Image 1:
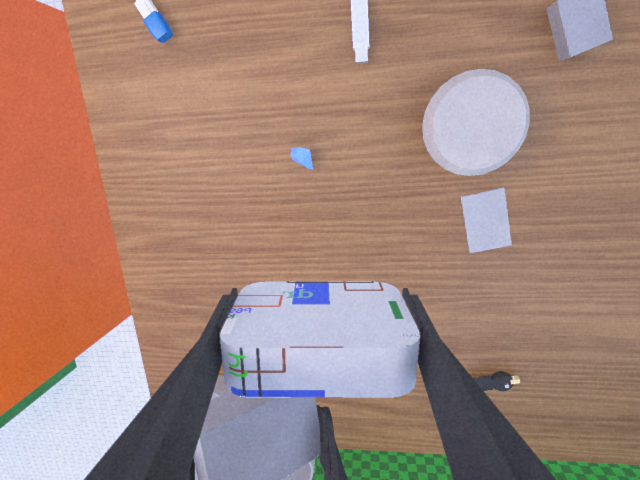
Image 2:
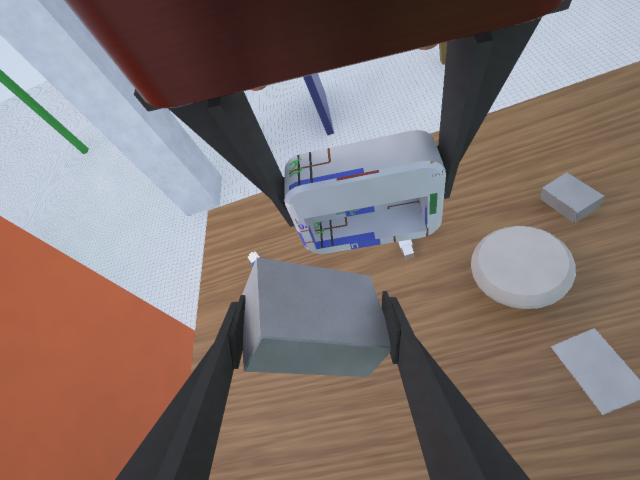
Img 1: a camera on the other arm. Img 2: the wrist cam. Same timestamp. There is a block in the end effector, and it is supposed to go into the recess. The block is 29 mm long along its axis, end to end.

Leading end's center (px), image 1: [250, 394]
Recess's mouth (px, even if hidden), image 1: [318, 346]
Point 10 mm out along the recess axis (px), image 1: [318, 372]
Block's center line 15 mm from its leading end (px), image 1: [257, 435]
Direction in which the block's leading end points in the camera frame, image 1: [-0.15, -0.98, -0.12]
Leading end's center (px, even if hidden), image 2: [307, 283]
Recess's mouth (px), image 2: [367, 224]
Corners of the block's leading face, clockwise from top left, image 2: [257, 257], [367, 275], [348, 304], [244, 291]
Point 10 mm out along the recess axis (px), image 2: [371, 247]
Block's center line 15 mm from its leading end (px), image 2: [313, 319]
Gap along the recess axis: 19.4 mm
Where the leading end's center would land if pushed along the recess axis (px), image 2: [305, 237]
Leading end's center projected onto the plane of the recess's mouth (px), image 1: [246, 345]
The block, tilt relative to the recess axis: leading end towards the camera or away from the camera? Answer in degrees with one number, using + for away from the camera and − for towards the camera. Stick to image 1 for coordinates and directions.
11
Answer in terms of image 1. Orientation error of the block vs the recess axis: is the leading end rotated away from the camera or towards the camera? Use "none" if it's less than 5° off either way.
Away
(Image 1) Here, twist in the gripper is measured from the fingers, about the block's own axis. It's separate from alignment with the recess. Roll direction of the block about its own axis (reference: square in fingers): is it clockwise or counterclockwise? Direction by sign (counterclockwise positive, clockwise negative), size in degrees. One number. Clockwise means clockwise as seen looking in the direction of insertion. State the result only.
-22
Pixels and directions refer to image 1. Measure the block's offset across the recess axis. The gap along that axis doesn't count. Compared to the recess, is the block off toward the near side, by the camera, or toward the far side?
Toward the far side, 3.5 mm.
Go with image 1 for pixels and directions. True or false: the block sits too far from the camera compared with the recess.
True
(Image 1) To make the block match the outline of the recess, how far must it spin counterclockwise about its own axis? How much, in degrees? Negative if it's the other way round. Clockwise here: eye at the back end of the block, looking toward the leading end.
36
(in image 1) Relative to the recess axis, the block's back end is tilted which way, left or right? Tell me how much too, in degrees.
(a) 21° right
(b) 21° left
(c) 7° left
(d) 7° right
d
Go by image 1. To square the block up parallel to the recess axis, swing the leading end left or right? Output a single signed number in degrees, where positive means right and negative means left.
7
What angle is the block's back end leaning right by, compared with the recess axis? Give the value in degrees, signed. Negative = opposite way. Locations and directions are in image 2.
7
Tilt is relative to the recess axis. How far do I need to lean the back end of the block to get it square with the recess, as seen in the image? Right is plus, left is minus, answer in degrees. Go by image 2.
-7°
